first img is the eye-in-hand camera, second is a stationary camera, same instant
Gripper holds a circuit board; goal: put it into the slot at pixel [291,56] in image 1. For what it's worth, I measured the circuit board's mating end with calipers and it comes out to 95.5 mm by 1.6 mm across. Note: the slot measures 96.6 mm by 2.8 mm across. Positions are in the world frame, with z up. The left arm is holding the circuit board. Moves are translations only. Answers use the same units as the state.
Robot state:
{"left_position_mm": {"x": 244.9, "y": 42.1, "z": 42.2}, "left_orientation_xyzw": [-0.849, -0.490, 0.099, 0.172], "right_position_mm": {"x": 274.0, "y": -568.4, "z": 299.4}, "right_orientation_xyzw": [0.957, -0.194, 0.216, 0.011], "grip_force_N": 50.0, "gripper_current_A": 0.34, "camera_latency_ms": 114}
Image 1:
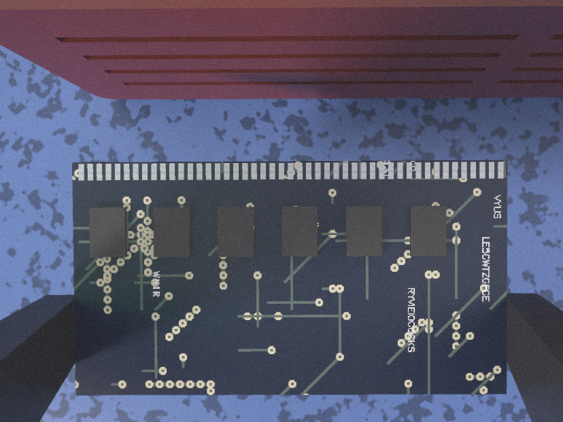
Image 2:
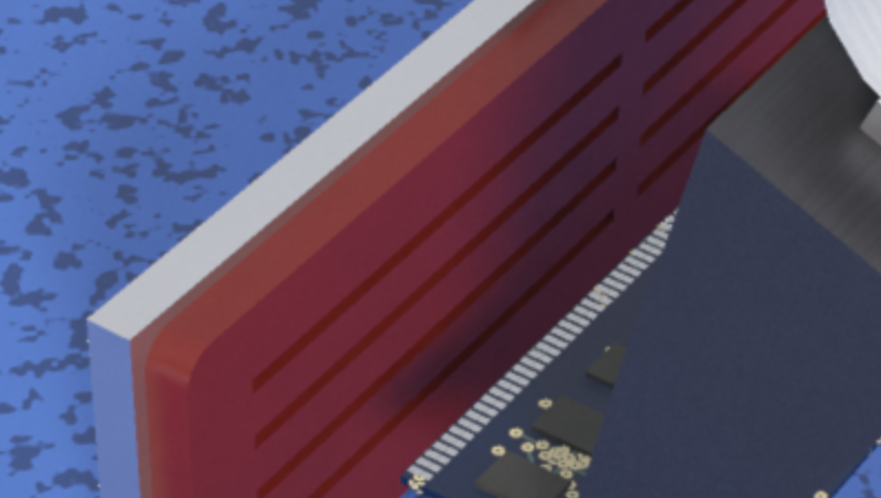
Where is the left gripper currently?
{"x": 244.9, "y": 42.1, "z": 42.2}

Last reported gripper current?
0.34 A
